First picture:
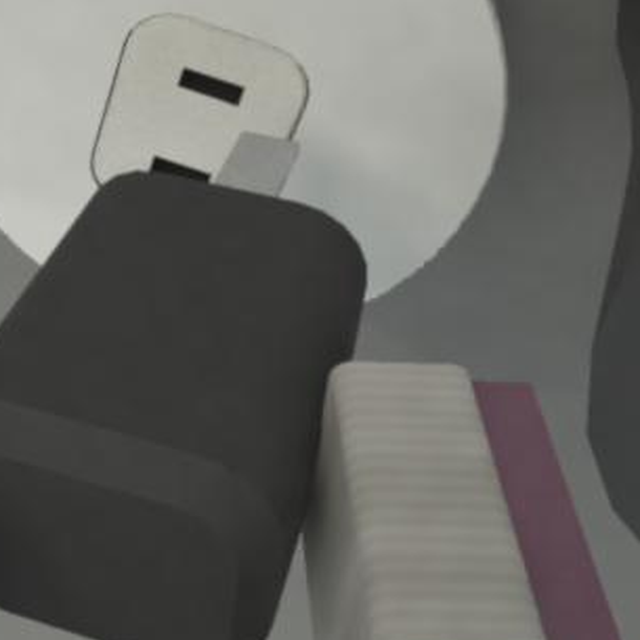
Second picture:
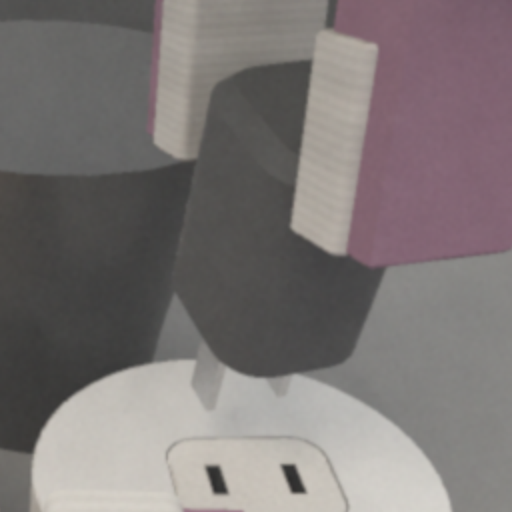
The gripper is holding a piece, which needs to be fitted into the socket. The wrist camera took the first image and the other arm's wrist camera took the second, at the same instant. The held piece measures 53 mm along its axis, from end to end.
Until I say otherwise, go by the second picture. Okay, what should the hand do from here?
Tilt the piece's rear end 4° to the left and 9° away from the viewer, pivoting on its leading end. Turn it 14° clockwise, as seen from its rear end. Move the piece 6 mm to the right and 7 mm toward the viewer. Then guide it straight in.
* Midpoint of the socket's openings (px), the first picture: [195, 131]
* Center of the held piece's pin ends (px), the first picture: [265, 190]
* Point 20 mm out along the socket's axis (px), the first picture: [169, 229]
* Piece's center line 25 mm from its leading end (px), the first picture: [198, 328]
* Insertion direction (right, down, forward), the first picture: [0.15, -0.60, 0.78]
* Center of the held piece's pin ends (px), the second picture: [237, 391]
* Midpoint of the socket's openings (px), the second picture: [255, 479]
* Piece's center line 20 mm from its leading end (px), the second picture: [264, 300]
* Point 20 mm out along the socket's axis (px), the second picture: [276, 380]
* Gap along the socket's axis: 11 mm
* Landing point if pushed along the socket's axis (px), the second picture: [227, 444]
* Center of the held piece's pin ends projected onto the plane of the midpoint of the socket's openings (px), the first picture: [273, 137]
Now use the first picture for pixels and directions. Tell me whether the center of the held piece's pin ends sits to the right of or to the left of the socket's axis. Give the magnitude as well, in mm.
9 mm right
